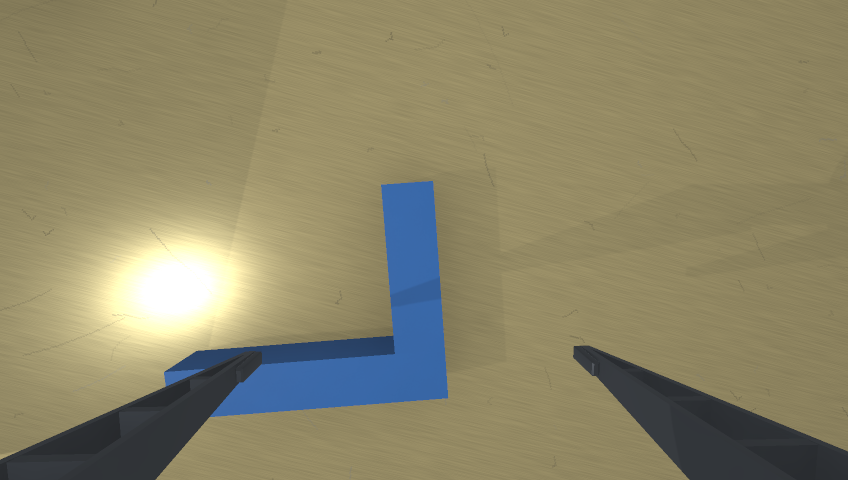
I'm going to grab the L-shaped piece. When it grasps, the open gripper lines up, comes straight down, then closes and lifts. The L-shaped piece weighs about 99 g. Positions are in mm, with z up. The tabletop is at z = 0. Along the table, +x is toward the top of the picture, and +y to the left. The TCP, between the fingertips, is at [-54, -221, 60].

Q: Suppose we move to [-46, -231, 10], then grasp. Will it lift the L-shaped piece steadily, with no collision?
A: Yes
